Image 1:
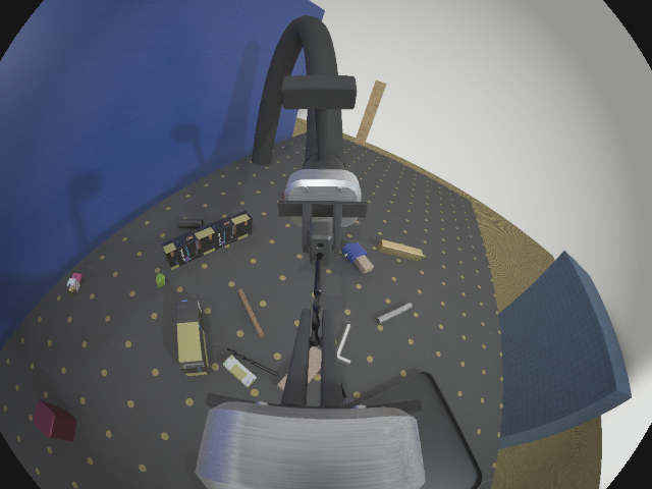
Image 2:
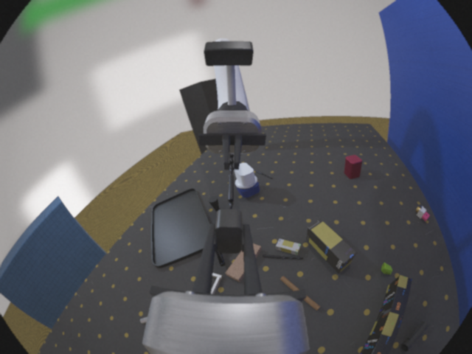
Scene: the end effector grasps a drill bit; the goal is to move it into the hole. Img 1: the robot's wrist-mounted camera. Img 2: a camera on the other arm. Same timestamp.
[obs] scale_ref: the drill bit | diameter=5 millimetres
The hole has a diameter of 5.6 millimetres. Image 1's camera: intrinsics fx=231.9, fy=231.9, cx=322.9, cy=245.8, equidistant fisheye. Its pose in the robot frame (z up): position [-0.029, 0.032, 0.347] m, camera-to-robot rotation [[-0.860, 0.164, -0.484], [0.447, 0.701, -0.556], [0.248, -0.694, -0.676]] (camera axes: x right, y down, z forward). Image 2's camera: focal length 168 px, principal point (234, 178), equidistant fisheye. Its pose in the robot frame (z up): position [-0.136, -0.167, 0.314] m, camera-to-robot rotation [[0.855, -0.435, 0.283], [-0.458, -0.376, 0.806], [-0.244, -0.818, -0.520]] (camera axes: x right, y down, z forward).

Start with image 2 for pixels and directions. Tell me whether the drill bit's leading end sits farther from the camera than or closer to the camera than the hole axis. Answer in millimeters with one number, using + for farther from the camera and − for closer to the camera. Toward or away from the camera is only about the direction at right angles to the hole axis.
0.0

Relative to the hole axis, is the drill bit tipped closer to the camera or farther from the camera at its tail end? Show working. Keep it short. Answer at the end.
Leading end at (230, 201)
50 mm back along its center line: (231, 165)
If it were straight, that would be at (232, 171)
The difference has a component of 6.0 px closer to the camera
At about 0.79 px/mm, that's 6.0 / 0.79 = 7.6 mm
Its tail end leans asin(7.6 / 50) = 9° that way, so its leading end points farther from the camera
Answer: Closer
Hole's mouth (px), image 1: (319, 245)
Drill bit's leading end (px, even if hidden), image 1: (319, 262)
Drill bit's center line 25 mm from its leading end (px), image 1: (317, 285)
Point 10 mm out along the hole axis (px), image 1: (319, 254)
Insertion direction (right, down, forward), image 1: [0.02, -0.68, 0.73]
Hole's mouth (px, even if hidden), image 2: (230, 215)
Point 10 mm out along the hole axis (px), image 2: (230, 206)
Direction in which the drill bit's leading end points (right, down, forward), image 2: [0.00, 0.68, -0.74]
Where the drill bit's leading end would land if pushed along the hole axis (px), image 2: (230, 215)
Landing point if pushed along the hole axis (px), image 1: (319, 245)
